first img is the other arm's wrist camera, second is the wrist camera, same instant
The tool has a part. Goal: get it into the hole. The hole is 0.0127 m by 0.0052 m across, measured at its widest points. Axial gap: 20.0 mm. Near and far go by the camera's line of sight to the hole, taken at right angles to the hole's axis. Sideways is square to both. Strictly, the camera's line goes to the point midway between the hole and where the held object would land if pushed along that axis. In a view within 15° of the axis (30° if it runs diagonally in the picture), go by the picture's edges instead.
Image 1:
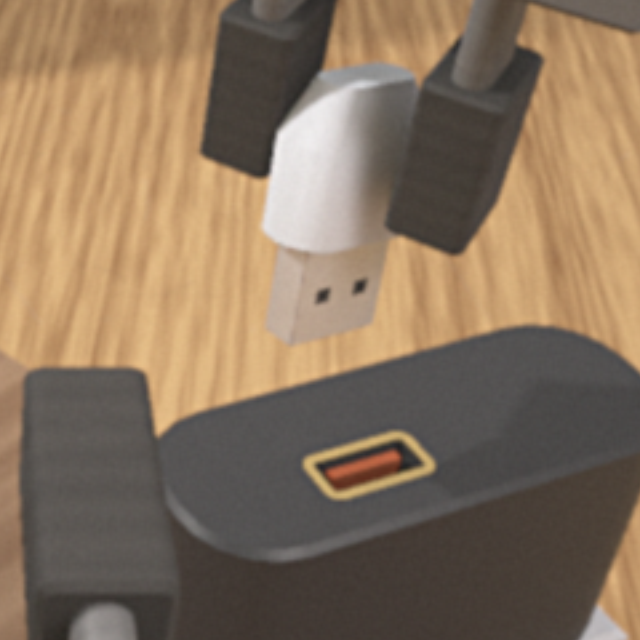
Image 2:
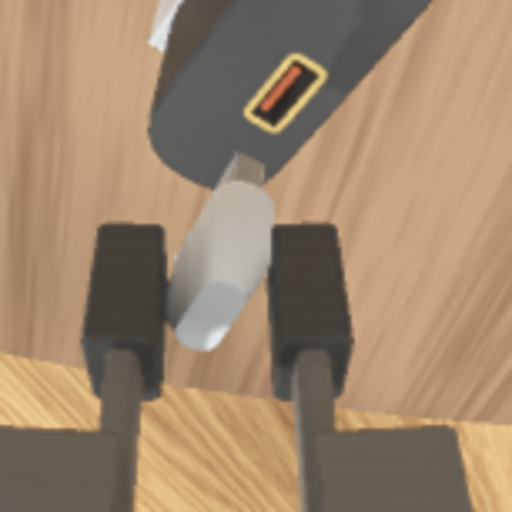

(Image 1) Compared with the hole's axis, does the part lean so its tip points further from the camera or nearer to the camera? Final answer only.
Nearer
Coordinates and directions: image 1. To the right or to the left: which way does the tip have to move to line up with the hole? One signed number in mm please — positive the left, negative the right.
-8.6
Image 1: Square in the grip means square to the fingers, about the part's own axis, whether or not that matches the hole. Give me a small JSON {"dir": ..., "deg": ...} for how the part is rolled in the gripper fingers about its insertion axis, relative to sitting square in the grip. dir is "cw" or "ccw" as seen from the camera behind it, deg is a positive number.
{"dir": "cw", "deg": 27}
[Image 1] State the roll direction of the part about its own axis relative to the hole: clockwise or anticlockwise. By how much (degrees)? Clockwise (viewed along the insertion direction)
7° anticlockwise
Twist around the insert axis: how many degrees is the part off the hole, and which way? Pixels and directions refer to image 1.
7°, counterclockwise
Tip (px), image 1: [318, 327]
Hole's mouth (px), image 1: [369, 464]
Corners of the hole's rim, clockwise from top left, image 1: [310, 463], [401, 437], [427, 465], [335, 493]
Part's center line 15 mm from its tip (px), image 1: [341, 204]
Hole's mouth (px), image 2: [284, 94]
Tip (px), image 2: [232, 189]
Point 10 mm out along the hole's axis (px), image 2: [286, 128]
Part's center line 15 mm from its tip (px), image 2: [222, 246]
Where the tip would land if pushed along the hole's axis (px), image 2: [236, 114]
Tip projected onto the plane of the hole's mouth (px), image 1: [292, 458]
